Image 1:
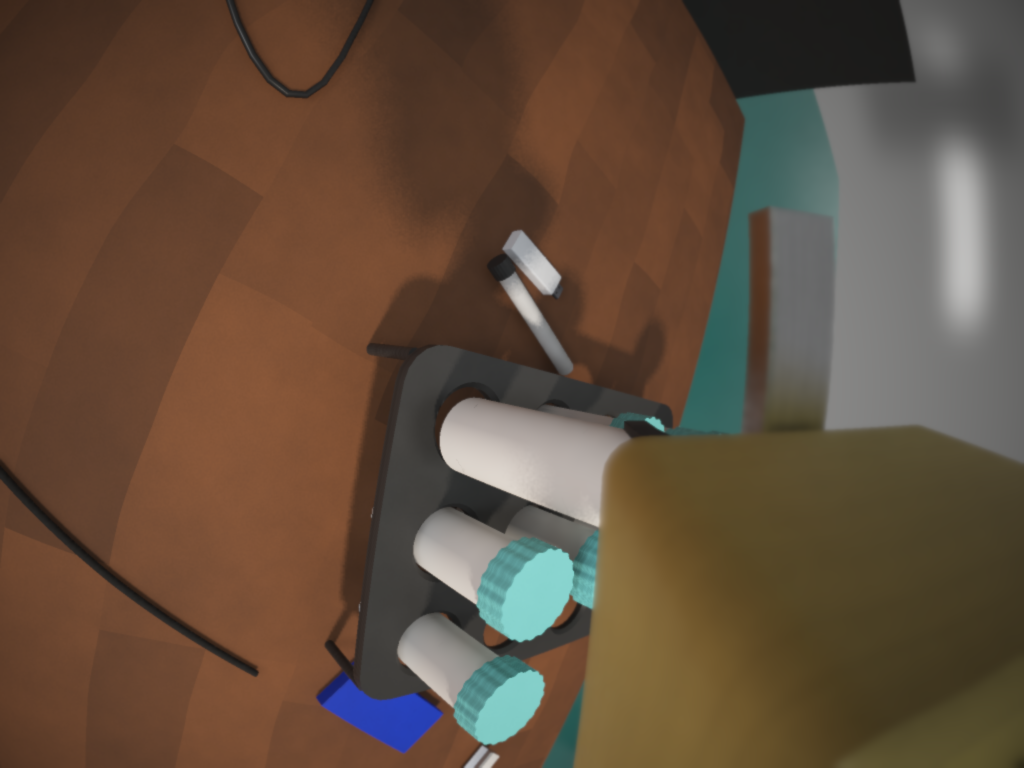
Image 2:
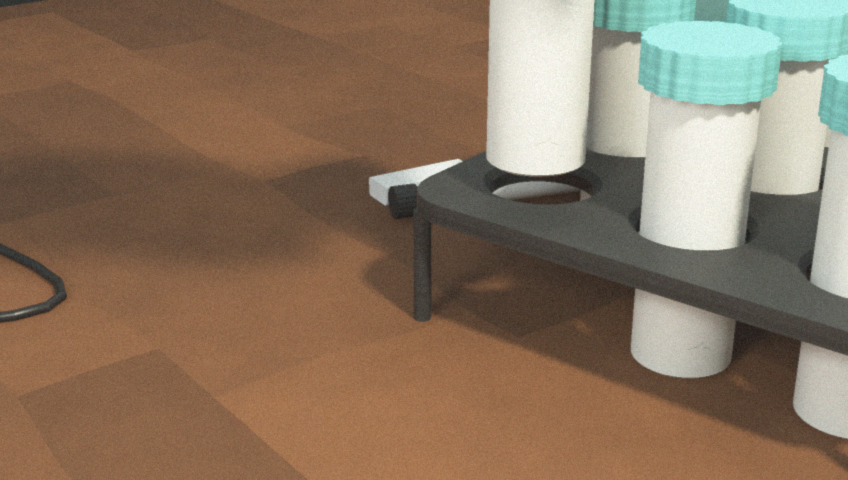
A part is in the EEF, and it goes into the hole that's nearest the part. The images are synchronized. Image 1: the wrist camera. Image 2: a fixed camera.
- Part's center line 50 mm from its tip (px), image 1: (583, 469)
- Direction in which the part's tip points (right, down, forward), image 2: [0.00, 0.91, 0.41]
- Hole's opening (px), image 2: (542, 181)
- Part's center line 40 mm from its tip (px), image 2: (541, 14)
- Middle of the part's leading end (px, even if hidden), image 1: (469, 435)
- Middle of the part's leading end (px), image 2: (535, 160)
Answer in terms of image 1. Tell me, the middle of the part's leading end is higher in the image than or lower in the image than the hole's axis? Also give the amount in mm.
Lower, 3.0 mm
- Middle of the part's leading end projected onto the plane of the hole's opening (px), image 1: (454, 430)
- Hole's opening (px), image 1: (470, 426)
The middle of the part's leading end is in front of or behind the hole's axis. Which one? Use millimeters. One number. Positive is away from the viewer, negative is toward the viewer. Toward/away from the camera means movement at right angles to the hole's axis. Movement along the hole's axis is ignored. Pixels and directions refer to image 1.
-6.7
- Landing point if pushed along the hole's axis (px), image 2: (534, 190)
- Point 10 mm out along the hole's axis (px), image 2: (543, 147)
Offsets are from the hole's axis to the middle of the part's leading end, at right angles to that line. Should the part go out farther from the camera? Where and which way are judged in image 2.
Yes
